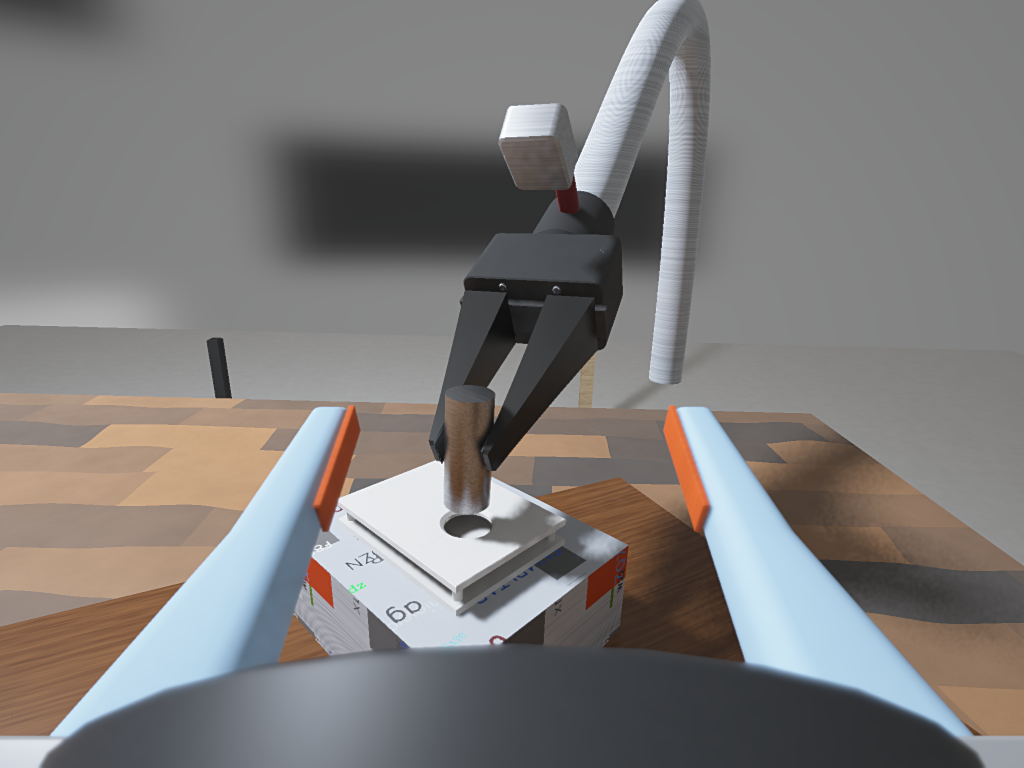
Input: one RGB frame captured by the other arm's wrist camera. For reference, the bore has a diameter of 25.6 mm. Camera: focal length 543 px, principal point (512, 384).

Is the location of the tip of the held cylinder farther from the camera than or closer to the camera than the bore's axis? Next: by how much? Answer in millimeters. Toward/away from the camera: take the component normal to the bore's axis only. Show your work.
Tip at (466, 501), bore at (468, 521)
Gap along the axis ≈ 14.1 mm
Pushed straight in, it lands at (466, 525)
Its miss has a component of 3.5 px closer to the camera
Scale that way ≈ 1.08 px/mm
Offset = 3.5 / 1.08 = 3.2 mm
Final answer: 3.2 mm closer
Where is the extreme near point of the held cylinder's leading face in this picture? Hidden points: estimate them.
(466, 514)
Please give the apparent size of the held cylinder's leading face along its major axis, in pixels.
47
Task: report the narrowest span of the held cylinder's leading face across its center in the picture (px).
25
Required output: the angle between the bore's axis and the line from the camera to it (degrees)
57
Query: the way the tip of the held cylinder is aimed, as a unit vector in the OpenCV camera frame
[-0.06, 0.94, 0.33]
